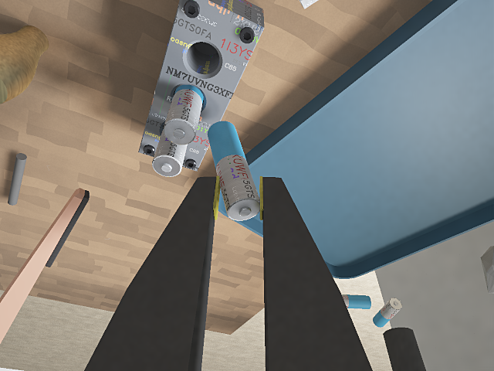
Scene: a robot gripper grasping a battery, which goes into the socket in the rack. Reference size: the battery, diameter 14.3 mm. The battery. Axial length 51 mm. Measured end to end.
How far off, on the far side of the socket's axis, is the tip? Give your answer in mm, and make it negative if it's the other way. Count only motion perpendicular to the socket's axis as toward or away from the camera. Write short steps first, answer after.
Tip at (221, 132), socket at (202, 60)
Gap along the axis ≈ 11.5 mm
Pushed straight in, it lands at (223, 119)
Its miss has a component of 53.1 px farther from the camera
Scale that way ≈ 1.84 px/mm
Offset = 53.1 / 1.84 = 28.9 mm
=> 28.9
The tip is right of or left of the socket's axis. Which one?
Right
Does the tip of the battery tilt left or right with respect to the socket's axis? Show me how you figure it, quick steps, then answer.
Tip at (221, 132)
50 mm back along its center line: (244, 210)
If it were straight, that would be at (212, 209)
The difference has a component of 32.1 px right
At about 2.54 px/mm, that's 32.1 / 2.54 = 12.6 mm
Its back end leans asin(12.6 / 50) = 15° that way, so its tip points left
=> Left
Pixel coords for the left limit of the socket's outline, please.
(186, 56)
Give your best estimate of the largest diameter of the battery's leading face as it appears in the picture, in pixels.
29
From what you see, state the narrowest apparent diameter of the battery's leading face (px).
22
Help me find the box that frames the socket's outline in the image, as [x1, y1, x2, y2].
[186, 43, 219, 75]
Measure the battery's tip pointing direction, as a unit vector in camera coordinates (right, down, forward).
[-0.23, -0.72, 0.65]
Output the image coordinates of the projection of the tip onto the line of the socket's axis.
(199, 72)
